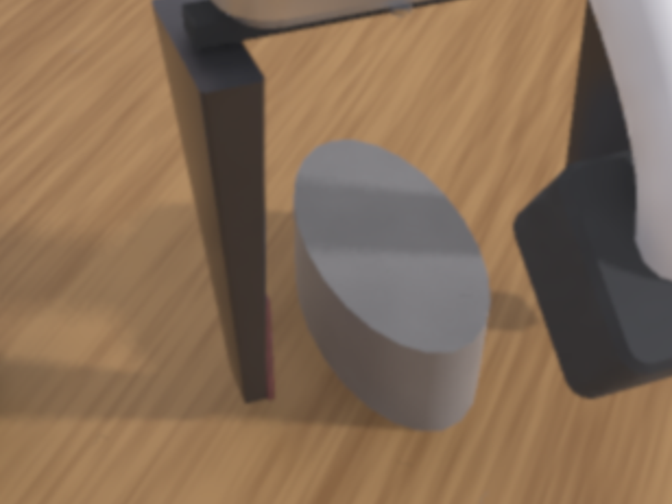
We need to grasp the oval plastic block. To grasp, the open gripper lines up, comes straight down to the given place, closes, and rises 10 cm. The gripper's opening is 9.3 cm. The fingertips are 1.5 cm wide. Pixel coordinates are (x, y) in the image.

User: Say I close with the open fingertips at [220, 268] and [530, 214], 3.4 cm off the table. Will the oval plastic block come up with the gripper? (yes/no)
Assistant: no
